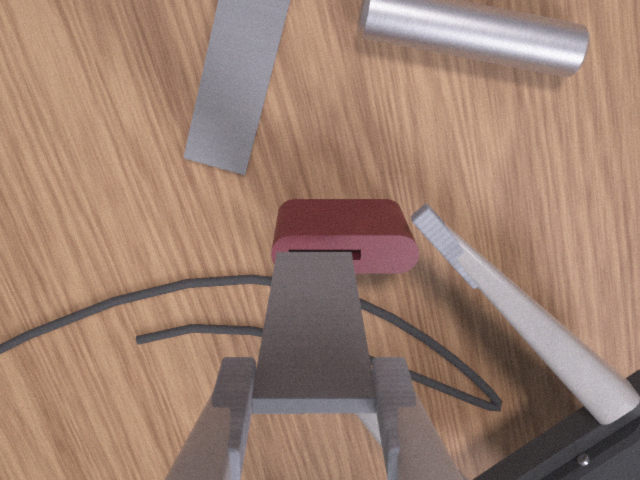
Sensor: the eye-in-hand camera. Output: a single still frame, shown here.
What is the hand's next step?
Tilt the gripped plate's tail end 3° to the far side, pivoting on its tip. Move the gripped plate 4.0 mm right and 2.9 mm to the far side. Then guide it straight in.
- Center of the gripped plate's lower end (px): (314, 257)
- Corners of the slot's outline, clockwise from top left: (288, 249), (361, 249), (360, 260), (288, 260)
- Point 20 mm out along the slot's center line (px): (325, 275)
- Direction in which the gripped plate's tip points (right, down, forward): [-0.01, -0.31, 0.95]
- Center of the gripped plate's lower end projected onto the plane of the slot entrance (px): (314, 248)
